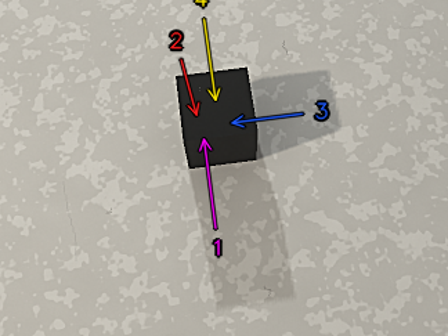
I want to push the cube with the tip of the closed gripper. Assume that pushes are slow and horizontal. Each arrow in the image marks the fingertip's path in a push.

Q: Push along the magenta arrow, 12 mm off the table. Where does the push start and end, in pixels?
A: From (215, 228) to (204, 139)

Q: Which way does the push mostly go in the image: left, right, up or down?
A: up

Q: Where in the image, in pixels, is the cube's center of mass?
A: (217, 119)

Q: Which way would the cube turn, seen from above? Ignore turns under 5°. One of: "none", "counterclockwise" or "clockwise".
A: clockwise
